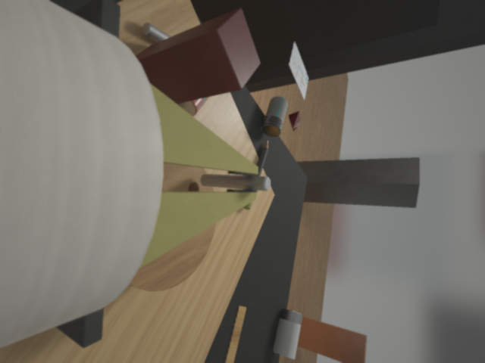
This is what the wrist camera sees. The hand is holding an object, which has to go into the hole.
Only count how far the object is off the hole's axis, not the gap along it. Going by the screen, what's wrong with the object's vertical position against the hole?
It's high

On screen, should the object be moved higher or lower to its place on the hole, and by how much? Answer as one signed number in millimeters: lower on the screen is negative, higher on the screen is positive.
-6.9 mm

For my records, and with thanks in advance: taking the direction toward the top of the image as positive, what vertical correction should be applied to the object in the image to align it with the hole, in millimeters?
-6.9 mm

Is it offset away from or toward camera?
Away

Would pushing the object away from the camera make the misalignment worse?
Yes

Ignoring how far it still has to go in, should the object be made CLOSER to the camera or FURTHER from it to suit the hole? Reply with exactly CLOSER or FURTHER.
CLOSER

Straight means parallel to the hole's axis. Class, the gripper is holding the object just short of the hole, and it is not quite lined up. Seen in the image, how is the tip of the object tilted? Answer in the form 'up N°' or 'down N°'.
up 2°
